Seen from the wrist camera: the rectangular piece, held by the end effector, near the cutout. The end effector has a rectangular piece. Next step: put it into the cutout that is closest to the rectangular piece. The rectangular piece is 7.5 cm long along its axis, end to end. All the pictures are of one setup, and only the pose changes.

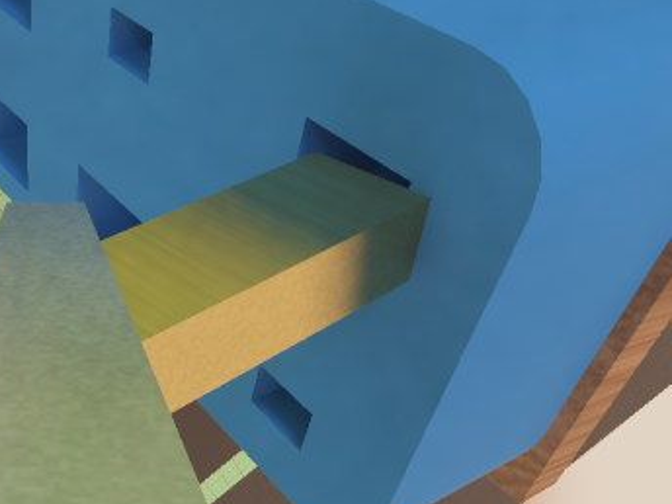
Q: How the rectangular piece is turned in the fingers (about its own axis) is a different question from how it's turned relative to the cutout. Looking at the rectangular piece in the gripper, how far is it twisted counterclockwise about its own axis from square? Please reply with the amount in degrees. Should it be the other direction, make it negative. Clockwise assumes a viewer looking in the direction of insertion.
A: 6
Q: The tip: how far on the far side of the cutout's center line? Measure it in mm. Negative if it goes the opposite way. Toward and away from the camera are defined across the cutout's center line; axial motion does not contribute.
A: -2.9
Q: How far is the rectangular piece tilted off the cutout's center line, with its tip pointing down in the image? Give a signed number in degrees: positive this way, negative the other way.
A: -4
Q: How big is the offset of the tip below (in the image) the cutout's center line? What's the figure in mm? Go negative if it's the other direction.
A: 3.3
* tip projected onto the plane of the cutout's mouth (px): [369, 211]

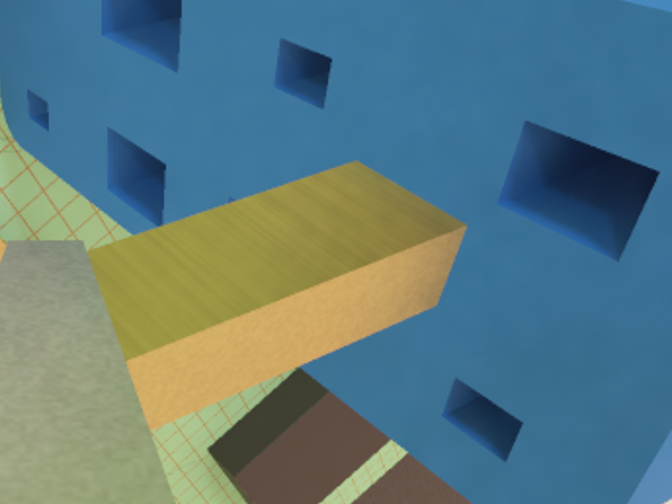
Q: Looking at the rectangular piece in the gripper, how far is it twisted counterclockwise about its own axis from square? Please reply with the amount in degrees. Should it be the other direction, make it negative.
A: 2
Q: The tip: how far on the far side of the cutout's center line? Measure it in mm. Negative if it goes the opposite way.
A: 1.2
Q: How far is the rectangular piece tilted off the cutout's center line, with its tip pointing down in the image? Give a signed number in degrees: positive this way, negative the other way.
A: 0
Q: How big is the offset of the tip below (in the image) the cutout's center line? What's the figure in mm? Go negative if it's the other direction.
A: -2.8
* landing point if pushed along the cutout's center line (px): [553, 171]

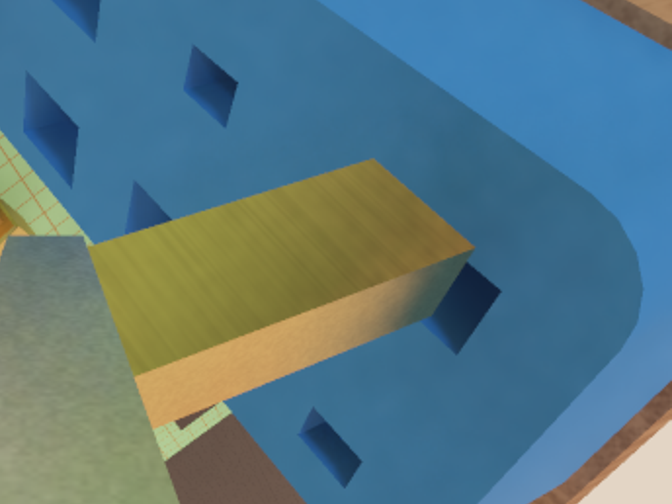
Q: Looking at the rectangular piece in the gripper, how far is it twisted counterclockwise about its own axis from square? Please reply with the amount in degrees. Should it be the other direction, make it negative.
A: -8
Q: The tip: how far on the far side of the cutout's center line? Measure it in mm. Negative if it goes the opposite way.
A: -9.7
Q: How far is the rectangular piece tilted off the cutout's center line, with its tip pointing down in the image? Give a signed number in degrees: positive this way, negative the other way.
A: 1
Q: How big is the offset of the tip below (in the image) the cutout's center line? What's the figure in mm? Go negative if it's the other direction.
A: -5.7
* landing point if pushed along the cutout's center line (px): [470, 210]

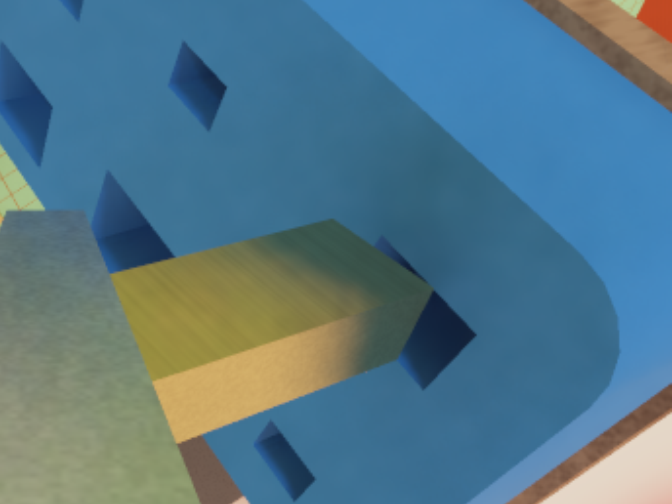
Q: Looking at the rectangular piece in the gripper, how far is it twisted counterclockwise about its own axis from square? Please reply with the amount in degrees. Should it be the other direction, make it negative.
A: 0
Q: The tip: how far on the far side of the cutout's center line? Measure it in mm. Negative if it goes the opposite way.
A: -2.5
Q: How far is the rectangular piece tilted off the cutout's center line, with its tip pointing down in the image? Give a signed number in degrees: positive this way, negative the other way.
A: 2
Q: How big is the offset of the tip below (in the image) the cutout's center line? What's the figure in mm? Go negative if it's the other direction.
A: -4.5
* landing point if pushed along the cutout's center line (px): [403, 273]

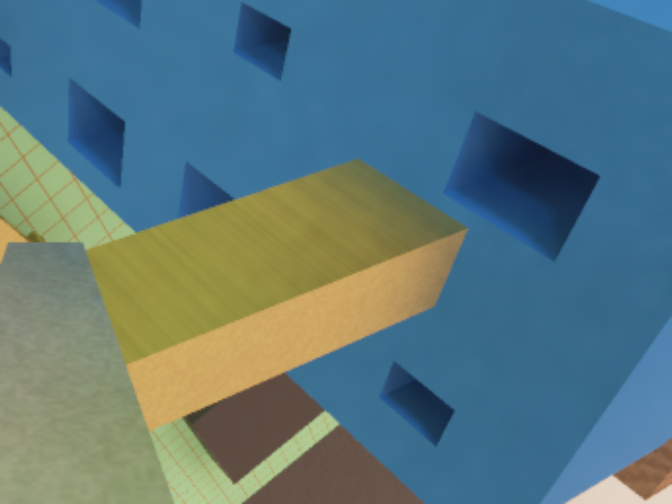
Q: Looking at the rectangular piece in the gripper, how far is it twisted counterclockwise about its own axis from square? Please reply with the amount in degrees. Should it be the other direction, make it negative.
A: 0
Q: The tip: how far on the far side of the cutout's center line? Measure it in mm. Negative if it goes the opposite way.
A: 0.0
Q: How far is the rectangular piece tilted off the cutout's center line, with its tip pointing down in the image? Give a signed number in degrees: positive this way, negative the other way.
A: 0
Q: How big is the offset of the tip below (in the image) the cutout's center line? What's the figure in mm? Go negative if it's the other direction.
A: 0.0
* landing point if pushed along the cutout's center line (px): [514, 185]

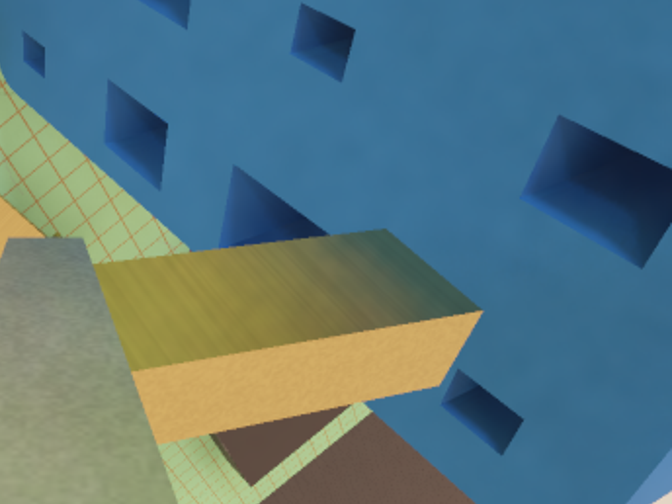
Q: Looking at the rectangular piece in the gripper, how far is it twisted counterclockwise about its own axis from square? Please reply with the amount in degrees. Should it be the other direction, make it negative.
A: 1
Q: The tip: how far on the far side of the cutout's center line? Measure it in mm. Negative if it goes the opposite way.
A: 5.6
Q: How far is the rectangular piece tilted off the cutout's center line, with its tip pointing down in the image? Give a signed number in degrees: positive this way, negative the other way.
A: 11
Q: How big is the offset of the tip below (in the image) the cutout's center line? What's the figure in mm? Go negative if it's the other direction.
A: 3.6
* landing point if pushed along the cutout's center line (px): [570, 236]

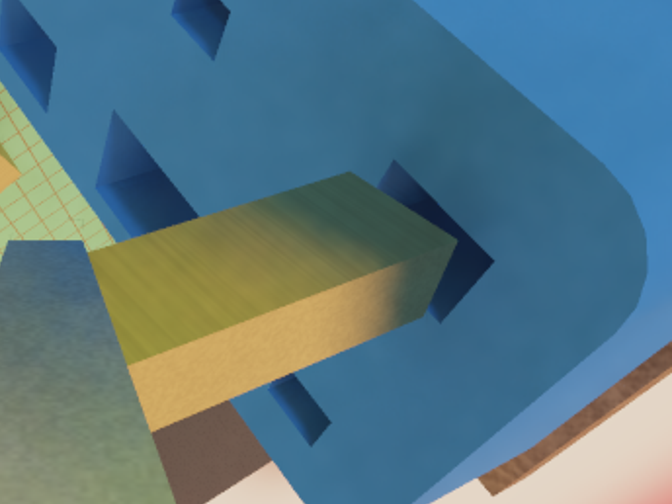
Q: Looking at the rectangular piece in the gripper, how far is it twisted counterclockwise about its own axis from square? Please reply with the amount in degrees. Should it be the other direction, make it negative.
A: 0
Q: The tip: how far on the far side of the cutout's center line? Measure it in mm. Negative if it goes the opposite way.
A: -1.9
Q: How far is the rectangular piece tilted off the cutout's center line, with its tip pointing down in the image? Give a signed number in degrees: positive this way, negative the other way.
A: 1
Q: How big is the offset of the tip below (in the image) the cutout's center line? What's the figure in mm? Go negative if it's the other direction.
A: -1.2
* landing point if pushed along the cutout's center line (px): [425, 227]

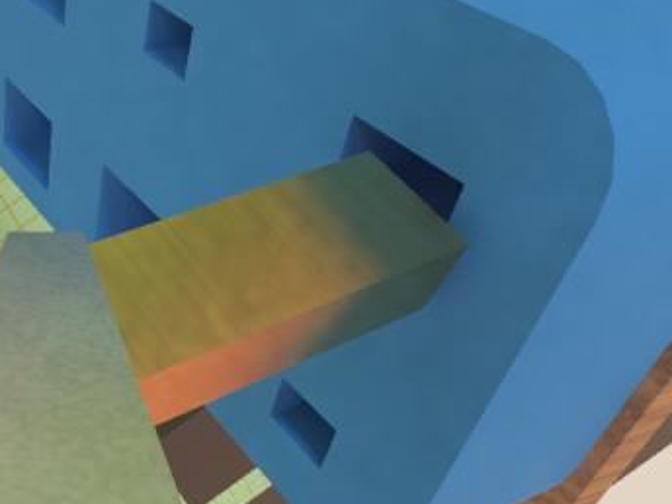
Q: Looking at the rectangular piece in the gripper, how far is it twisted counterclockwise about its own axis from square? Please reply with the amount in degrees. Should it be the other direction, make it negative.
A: -11
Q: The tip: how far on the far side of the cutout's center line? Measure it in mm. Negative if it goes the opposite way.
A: -1.9
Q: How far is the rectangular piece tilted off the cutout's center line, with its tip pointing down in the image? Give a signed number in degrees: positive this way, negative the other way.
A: -4
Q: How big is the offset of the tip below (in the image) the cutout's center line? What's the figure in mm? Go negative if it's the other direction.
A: 4.1
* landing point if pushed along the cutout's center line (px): [410, 226]
